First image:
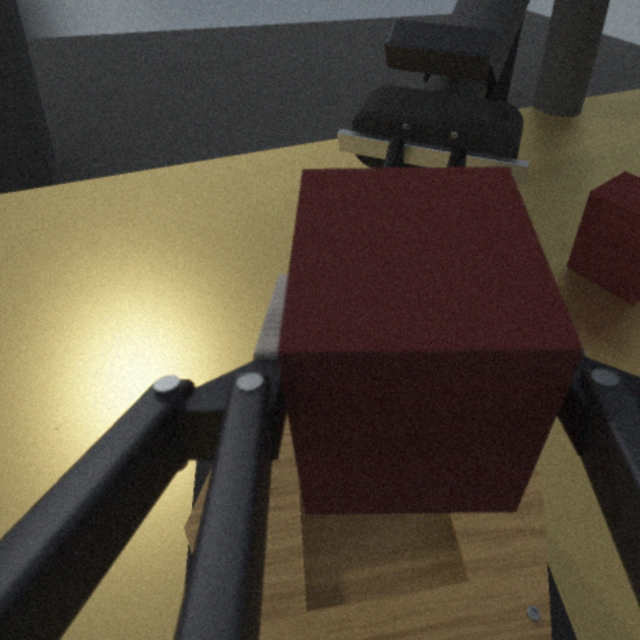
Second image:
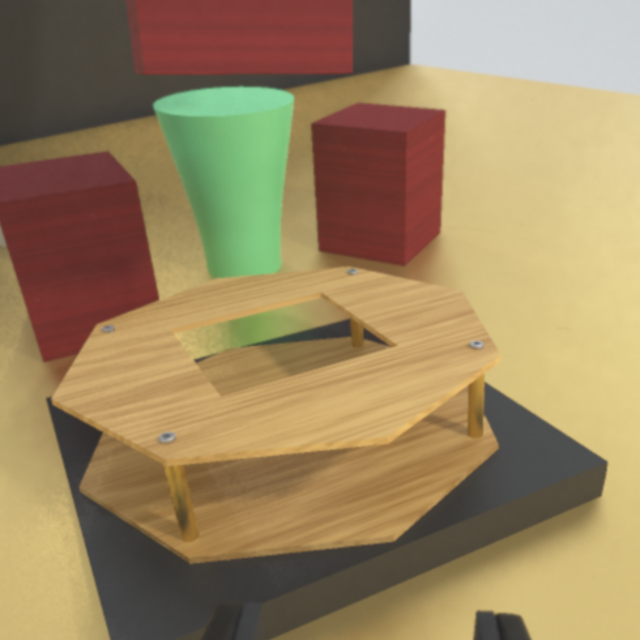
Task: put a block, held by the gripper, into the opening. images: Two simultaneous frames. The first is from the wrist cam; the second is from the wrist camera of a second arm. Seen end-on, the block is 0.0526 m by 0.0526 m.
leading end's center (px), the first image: (402, 410)
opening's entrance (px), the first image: (374, 503)
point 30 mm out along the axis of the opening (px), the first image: (382, 464)
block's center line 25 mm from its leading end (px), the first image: (406, 360)
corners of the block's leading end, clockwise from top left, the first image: (317, 333), (475, 331), (516, 512), (305, 515)
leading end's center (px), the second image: (235, 72)
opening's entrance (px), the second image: (278, 337)
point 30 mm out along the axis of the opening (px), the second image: (266, 247)
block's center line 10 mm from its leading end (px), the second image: (233, 33)
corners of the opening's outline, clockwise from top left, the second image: (170, 328), (321, 292), (398, 345), (221, 396)
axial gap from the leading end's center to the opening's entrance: 78.6 mm
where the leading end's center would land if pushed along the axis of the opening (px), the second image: (270, 328)
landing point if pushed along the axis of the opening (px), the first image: (377, 528)
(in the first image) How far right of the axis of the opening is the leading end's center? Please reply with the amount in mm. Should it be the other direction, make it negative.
2.8
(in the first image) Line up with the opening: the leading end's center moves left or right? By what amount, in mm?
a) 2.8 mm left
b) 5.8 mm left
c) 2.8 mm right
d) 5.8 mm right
a
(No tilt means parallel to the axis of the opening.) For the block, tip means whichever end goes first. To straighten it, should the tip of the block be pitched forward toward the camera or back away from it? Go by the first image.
The tip should be pitched forward toward the camera.
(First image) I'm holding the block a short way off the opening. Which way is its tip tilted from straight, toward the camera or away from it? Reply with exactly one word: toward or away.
away
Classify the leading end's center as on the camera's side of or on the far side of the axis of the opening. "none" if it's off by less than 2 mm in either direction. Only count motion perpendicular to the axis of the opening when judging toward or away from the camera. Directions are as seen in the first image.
camera's side
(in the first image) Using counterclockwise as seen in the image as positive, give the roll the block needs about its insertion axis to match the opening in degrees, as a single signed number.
9
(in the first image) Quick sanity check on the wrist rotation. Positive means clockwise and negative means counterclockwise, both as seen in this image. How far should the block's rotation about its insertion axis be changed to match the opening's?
-9°
